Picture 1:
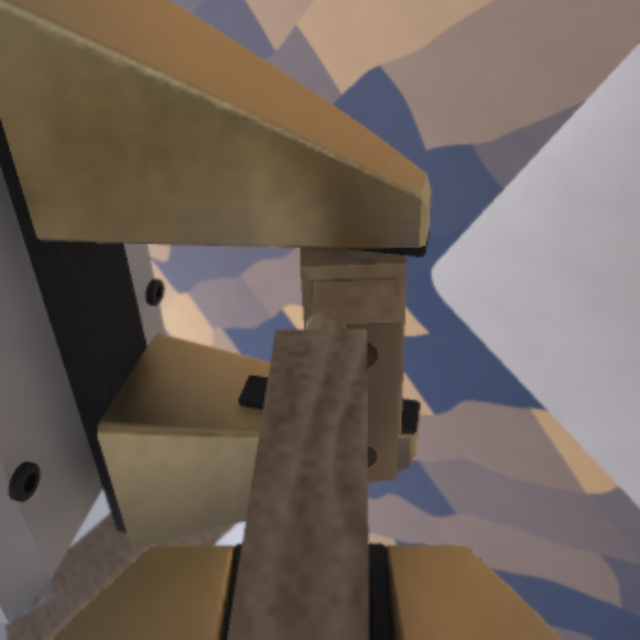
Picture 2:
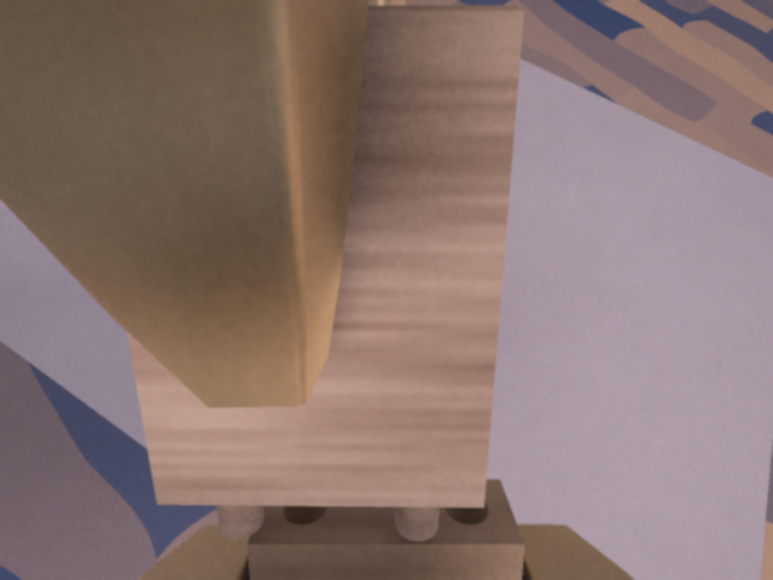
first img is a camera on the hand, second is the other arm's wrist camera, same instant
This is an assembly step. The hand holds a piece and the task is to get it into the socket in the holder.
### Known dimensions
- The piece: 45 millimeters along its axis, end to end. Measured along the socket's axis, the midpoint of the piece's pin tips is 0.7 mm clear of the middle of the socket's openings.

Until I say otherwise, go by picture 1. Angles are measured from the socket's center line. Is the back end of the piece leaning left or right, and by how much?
Left, 3°
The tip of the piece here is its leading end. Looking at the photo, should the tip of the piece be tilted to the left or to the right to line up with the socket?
To the left.
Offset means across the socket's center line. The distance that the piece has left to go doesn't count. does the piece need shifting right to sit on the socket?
yes
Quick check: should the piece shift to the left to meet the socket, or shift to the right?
It should shift to the right.
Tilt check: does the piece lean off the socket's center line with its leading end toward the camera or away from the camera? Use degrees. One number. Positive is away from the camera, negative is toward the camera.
0
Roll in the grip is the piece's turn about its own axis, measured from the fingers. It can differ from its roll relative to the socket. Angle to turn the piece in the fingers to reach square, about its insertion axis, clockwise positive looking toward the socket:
+3°
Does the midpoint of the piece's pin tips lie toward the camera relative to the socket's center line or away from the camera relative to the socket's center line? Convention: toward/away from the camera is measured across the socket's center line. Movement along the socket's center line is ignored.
toward
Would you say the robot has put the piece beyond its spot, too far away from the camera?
No
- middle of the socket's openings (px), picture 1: [358, 409]
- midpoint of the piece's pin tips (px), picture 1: [327, 381]
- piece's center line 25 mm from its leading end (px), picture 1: [314, 614]
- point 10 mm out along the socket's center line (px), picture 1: [362, 484]
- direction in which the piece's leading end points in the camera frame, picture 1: [0.03, -0.52, 0.86]
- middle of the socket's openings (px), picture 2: [385, 508]
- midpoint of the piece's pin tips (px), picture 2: [329, 527]
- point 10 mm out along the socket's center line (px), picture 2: [385, 424]
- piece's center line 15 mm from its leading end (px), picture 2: [323, 393]
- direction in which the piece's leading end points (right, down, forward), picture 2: [0.00, 0.96, 0.29]
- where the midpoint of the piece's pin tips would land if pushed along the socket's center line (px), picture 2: [329, 533]
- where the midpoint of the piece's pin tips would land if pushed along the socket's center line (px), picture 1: [327, 376]
